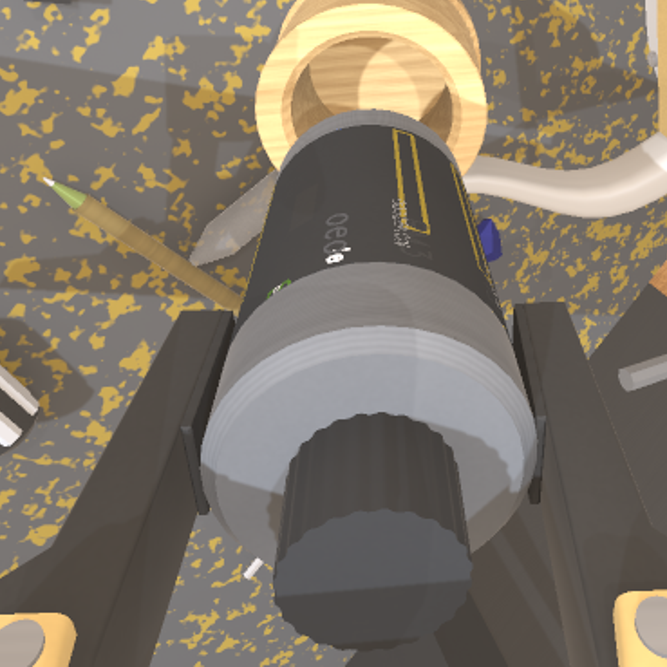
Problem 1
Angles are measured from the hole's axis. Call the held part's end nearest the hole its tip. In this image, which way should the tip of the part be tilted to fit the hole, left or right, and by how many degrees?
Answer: Right, 3 degrees

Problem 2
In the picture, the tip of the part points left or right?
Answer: left

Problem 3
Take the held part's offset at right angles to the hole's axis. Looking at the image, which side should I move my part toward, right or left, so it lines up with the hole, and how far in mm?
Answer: Left, 1.7 mm

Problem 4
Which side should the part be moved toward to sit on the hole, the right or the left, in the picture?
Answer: left

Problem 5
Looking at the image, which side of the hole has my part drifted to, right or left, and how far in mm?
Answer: Right, 1.7 mm

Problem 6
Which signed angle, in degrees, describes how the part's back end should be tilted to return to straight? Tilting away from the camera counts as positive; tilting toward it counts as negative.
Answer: +4°

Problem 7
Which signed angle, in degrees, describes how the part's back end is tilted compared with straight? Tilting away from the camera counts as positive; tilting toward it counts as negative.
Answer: -4°

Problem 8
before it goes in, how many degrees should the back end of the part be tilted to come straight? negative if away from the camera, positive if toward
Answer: -4°

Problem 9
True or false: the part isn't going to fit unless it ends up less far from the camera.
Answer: True
